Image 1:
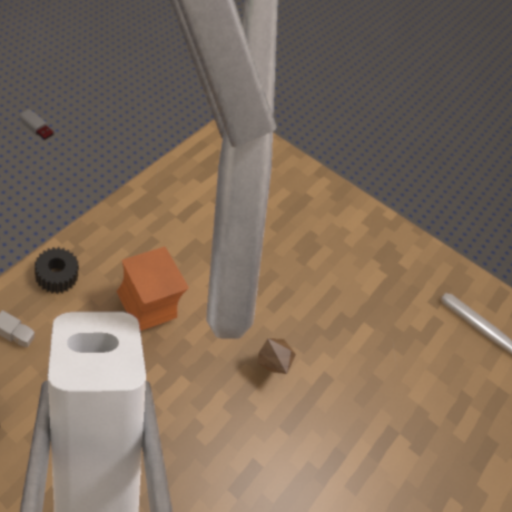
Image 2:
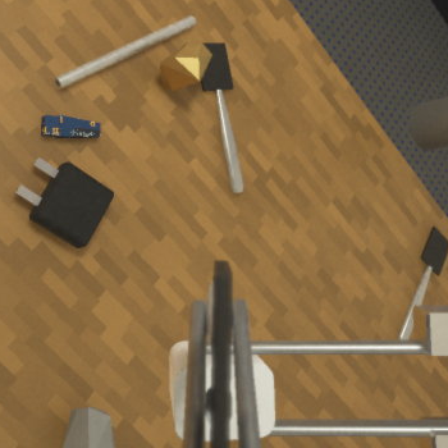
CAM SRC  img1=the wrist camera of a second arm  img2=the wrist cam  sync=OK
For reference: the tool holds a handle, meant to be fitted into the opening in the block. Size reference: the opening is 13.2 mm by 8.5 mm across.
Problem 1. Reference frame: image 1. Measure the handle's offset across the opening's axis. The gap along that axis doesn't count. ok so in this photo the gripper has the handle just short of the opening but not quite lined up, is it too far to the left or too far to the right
too far to the right
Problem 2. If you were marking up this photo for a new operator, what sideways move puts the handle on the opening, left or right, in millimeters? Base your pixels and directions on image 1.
Left, 33.6 mm
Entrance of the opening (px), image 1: (92, 342)
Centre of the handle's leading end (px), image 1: (228, 334)
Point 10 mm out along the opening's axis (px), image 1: (92, 309)
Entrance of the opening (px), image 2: (218, 405)
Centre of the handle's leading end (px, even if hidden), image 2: (218, 296)
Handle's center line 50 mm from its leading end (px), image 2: (219, 316)
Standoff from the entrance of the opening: 2.4 mm
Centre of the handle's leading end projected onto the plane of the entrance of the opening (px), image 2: (217, 295)
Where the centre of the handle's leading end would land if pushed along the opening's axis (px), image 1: (227, 342)
